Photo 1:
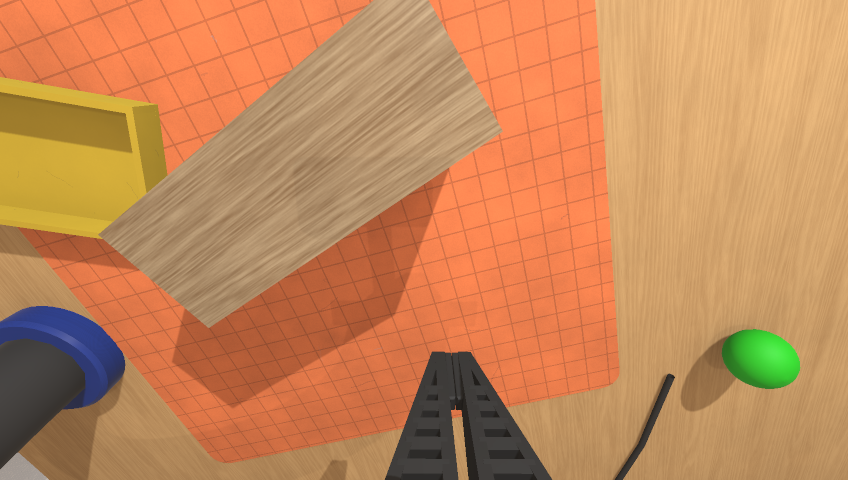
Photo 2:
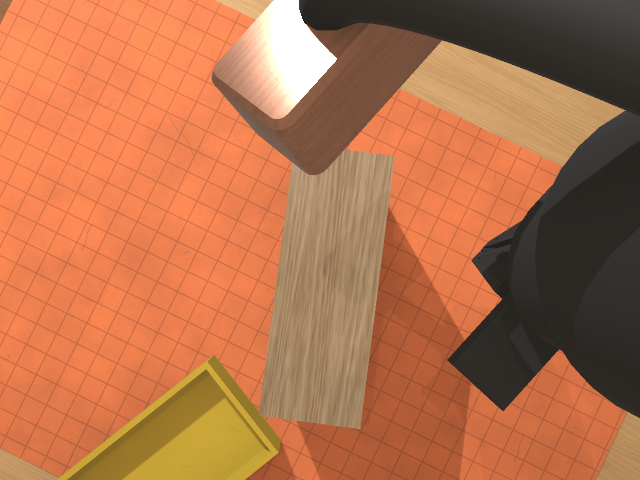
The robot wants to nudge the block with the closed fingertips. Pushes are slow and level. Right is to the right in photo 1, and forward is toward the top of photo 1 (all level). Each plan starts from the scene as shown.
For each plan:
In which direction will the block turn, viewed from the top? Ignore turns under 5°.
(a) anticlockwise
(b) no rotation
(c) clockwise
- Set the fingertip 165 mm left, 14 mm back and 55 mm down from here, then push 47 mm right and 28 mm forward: b
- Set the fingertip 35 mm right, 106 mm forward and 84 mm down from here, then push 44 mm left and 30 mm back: b
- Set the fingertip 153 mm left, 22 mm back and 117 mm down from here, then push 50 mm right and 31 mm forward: b
